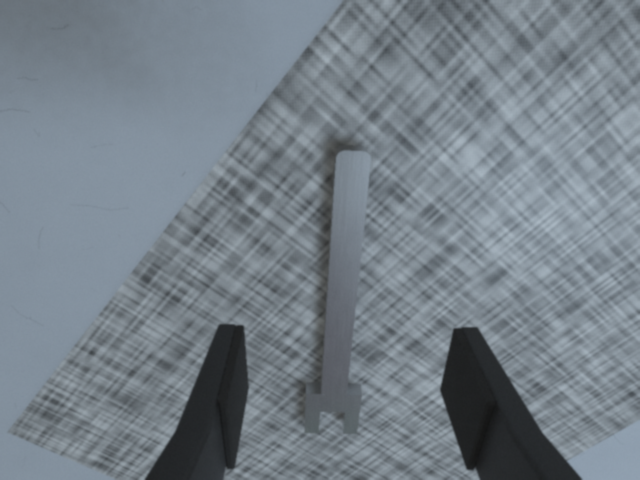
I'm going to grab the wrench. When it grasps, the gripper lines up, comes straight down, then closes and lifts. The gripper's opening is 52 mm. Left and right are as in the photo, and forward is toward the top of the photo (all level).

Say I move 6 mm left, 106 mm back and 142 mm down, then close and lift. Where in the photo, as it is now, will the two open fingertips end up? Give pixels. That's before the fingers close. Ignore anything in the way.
[280, 324] and [357, 325]

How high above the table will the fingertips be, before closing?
3 mm

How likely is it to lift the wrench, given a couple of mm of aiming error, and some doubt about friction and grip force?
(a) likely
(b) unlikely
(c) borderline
a

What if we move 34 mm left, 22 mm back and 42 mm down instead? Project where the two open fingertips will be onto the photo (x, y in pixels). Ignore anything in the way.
[175, 322] and [315, 323]

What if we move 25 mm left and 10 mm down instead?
[163, 331] and [348, 334]

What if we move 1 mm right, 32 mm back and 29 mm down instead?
[267, 366] and [412, 367]
